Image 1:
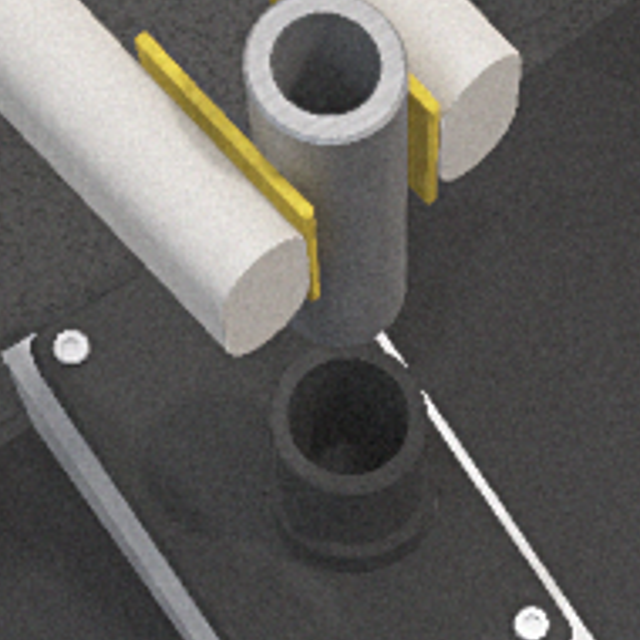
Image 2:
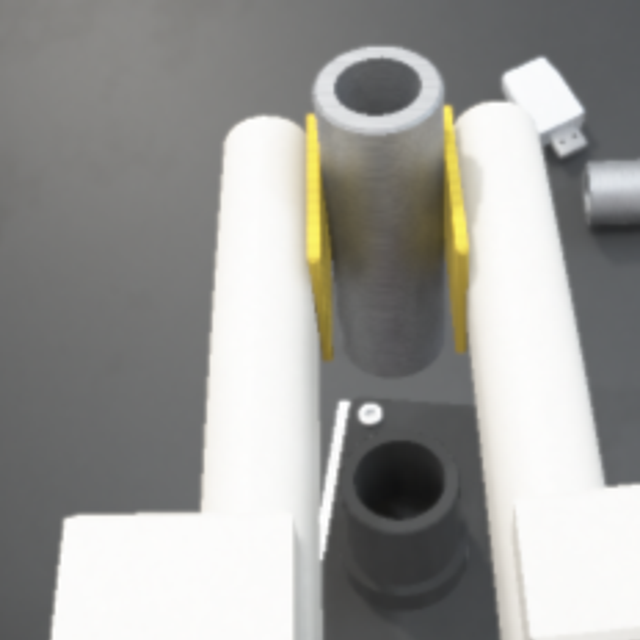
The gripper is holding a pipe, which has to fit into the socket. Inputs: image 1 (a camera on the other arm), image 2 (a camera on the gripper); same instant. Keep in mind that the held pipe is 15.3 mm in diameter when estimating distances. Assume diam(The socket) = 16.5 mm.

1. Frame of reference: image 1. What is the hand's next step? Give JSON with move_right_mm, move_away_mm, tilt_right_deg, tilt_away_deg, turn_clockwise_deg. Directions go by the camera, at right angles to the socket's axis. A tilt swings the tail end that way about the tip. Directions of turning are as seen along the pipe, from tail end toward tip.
{"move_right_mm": 0.3, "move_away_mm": 0.3, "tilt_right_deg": 0, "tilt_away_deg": 0, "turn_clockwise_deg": 0}
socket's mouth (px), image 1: (348, 416)
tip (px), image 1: (338, 282)
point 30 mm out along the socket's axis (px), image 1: (343, 327)
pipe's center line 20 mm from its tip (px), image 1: (333, 203)
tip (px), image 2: (393, 335)
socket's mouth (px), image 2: (399, 479)
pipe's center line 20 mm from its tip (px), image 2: (387, 246)
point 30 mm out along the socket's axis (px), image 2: (393, 386)
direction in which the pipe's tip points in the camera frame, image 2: [0.05, 0.71, 0.70]
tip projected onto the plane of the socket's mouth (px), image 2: (402, 479)
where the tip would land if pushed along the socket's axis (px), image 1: (346, 418)
